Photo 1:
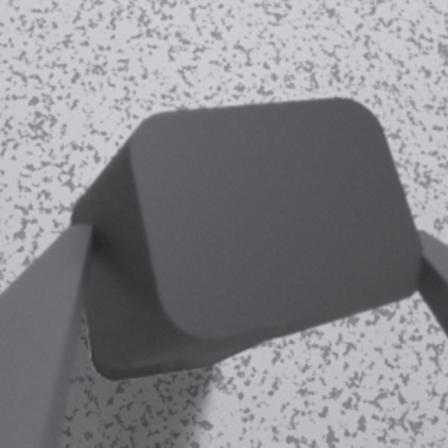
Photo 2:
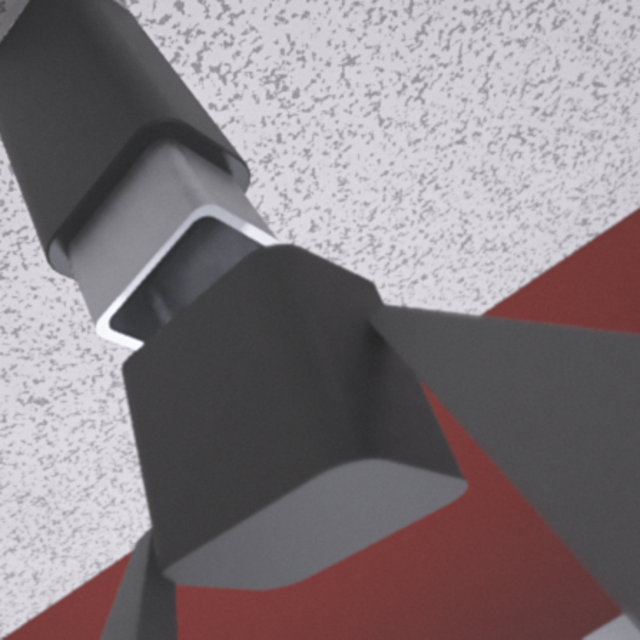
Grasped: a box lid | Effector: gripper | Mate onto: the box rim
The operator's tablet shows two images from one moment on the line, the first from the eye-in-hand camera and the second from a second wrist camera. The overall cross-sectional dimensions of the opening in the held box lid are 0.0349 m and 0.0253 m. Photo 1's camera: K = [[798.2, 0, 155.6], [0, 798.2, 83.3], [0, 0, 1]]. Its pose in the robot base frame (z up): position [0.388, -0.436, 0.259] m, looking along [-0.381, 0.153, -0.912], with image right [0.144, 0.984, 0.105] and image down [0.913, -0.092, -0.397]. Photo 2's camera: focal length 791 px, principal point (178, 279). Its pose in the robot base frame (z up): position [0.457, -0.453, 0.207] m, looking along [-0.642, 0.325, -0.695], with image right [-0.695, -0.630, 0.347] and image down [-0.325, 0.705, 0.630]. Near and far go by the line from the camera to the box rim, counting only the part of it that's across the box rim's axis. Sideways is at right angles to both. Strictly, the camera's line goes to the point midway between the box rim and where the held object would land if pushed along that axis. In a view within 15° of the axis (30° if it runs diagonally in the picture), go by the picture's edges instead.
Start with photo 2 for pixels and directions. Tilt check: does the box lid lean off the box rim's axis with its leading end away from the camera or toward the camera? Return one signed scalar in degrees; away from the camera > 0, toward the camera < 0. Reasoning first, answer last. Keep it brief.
If it were straight, the box lid would be seen about 52° from end-on
It's seen about 58° from end-on
Its rear end leans 58 - 52 = 6° away from the camera, so its leading end points toward the camera
So: -6
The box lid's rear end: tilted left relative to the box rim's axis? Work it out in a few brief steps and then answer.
Leading end at (247, 331)
30 mm back along its center line: (303, 508)
If it were straight, that would be at (338, 483)
The difference has a component of 42.8 px left
At about 7.39 px/mm, that's 42.8 / 7.39 = 5.8 mm
Its rear end leans asin(5.8 / 30) = 11° that way, so its leading end points right
So: yes
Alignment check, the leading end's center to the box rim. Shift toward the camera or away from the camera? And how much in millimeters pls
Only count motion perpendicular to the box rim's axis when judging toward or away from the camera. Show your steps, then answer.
Photo 2: leading end at (247, 331), box rim at (190, 289)
Photo 1: leading end at (190, 263), box rim at (209, 253)
Let g be the gap along the axis, d the offset away from photo 2's camera, and s the offset to the right in photo 2
s ≈ 4.8 mm
In photo 2 it looks 10.4 mm out along the axis: 0.73 g + 0.68 d - 0.02 s = 10.4
In photo 1 it looks -3.2 mm out along the axis: 0.26 g + 0.89 d - 0.38 s = -3.2
Solving: g = 21.7 mm, d = -7.9 mm
So: 7.9 mm away
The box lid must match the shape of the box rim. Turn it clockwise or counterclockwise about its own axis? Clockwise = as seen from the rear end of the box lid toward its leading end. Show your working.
Across its leading end, its midline runs from (171, 391) to (335, 262)
Matched to the box rim, that would run from (166, 389) to (340, 264)
So it's rolled about 4° counterclockwise
So: clockwise
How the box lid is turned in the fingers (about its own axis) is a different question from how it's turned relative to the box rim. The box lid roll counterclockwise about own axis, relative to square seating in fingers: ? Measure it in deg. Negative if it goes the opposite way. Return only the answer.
+13
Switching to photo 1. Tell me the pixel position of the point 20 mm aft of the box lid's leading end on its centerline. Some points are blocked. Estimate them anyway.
(240, 232)
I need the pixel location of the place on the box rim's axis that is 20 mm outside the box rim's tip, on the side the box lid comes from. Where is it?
(228, 229)
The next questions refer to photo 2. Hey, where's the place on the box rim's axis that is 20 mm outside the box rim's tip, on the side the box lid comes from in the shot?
(232, 365)
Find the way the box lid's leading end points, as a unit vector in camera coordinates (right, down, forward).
[-0.21, -0.77, 0.61]
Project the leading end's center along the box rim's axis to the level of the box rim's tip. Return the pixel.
(198, 250)
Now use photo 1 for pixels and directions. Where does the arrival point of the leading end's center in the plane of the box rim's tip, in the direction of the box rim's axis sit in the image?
(174, 285)
